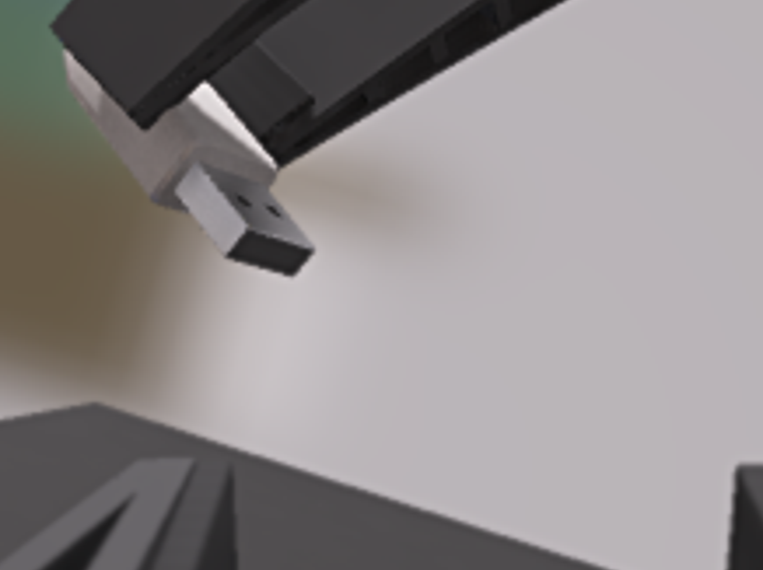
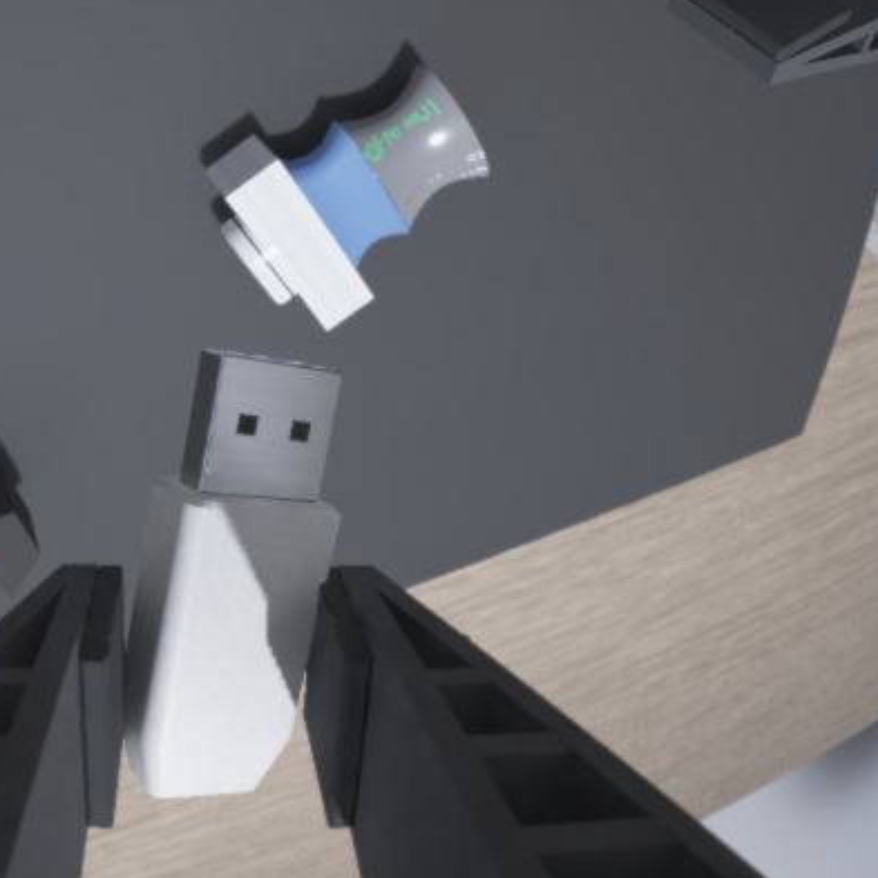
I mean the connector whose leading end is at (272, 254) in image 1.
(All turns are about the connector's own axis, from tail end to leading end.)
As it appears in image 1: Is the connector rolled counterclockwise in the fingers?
yes
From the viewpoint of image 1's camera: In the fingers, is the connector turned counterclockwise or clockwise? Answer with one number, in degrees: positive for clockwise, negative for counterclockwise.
-24
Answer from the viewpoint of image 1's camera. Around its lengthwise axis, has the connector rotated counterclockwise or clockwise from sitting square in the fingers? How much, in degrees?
24 deg counterclockwise
